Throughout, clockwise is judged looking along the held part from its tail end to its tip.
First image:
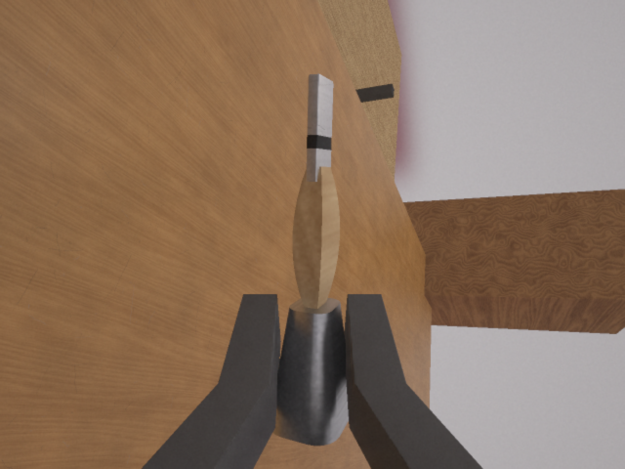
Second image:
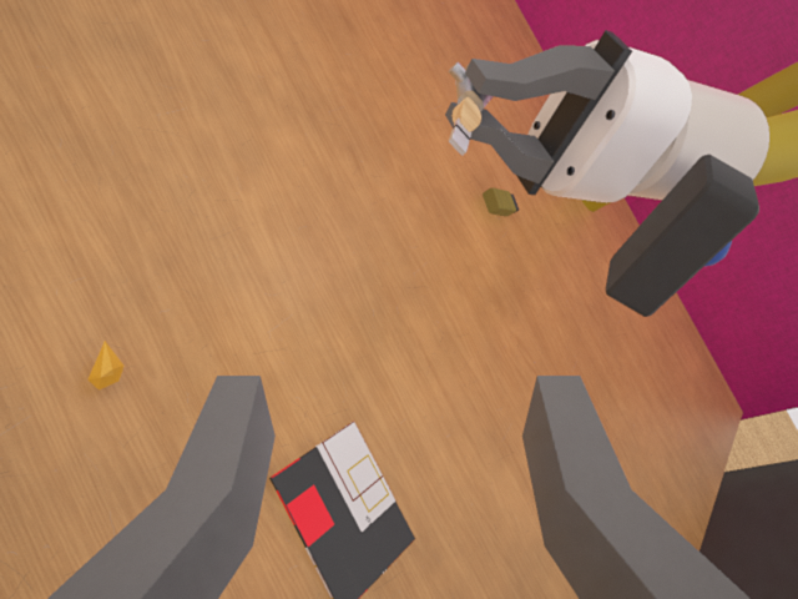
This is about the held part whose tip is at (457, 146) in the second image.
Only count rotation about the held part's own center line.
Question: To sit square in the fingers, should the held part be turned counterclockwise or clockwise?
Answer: clockwise
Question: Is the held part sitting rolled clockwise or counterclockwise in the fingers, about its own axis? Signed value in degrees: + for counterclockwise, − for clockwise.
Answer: 22.2
